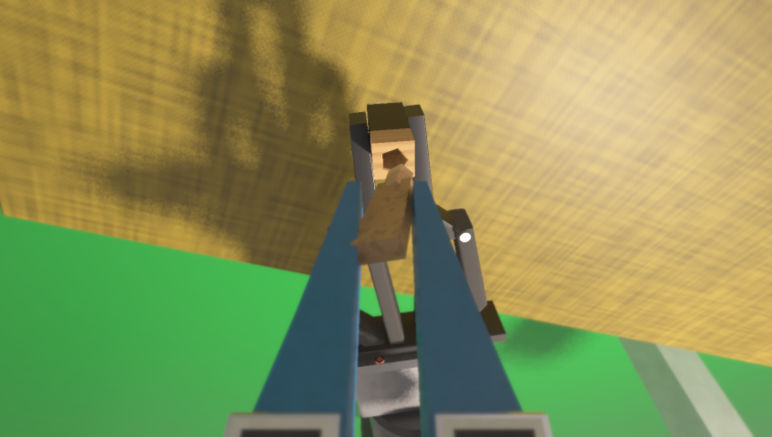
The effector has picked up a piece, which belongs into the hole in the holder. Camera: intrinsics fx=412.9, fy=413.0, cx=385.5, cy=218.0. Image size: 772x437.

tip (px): (400, 174)
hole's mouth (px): (393, 160)
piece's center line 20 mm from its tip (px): (390, 209)
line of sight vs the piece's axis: 26 deg
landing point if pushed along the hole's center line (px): (394, 147)
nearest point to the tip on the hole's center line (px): (399, 188)
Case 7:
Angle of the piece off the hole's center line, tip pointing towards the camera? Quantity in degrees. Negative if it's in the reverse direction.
-7
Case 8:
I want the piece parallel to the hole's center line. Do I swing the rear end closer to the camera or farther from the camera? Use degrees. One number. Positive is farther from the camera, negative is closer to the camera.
7
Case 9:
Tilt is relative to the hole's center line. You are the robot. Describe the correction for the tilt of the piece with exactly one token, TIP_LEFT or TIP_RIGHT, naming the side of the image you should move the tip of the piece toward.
TIP_LEFT
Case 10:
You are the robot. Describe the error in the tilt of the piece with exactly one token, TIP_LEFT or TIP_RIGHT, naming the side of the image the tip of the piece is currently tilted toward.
TIP_RIGHT
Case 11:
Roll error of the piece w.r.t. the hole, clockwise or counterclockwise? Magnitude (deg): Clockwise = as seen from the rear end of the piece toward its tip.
14 deg counterclockwise
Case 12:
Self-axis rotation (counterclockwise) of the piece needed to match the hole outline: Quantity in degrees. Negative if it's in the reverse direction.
-14
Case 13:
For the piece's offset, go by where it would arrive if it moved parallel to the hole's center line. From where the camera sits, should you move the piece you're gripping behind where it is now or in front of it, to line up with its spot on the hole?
Behind
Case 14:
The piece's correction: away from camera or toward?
Away from the camera.
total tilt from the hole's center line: 14 deg
